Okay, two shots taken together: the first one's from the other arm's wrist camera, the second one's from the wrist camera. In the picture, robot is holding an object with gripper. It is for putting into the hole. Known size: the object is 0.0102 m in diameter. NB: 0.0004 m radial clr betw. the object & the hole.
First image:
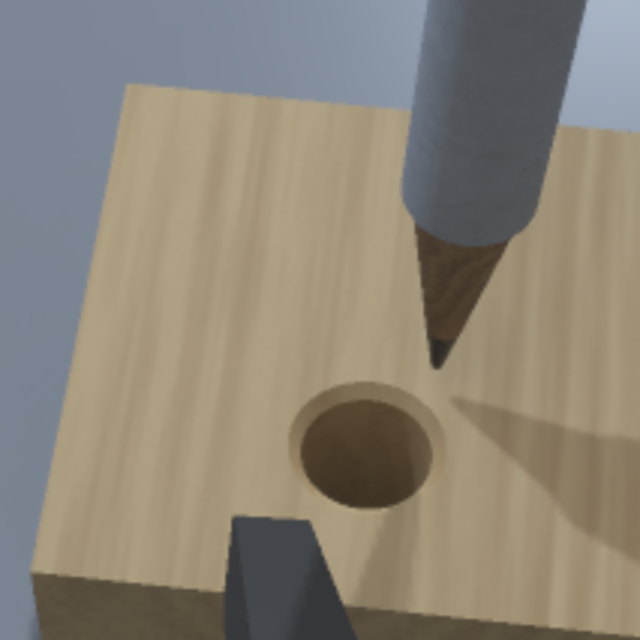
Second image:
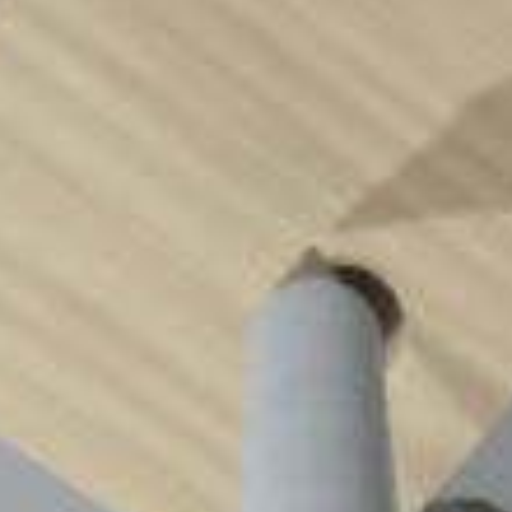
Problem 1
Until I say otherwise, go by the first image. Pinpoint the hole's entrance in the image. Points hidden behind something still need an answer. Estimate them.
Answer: [367, 446]
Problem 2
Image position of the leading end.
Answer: [436, 364]
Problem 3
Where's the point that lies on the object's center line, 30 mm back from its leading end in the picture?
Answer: [483, 121]
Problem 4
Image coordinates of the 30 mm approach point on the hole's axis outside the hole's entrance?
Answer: [392, 205]
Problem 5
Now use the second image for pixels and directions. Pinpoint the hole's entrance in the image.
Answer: [340, 330]
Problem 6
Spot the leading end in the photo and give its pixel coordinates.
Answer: [312, 251]
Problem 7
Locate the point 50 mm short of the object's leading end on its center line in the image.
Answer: [318, 484]
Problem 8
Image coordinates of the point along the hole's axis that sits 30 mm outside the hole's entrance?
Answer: [330, 462]
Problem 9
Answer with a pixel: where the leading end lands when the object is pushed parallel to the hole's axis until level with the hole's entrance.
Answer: [313, 238]
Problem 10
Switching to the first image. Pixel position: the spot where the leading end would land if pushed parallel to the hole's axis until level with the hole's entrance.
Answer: [432, 389]
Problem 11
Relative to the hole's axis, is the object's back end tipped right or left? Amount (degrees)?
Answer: right, 1.3 degrees
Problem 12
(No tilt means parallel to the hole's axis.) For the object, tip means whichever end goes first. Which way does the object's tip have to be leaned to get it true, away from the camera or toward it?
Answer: Toward
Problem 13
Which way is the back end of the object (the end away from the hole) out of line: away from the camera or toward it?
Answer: Toward it
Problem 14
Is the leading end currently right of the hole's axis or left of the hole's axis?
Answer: right
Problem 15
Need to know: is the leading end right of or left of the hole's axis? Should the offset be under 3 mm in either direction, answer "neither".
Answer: right
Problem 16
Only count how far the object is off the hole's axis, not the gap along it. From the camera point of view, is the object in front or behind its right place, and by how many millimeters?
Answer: Behind, 6.6 mm
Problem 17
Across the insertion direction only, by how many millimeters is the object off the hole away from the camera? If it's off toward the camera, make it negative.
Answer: +6.6 mm
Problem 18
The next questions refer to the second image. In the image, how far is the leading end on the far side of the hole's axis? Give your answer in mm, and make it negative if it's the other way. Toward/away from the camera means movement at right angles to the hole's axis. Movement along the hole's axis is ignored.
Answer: -7.6
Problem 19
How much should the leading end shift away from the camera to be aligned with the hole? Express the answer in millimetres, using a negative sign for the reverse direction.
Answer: 7.6
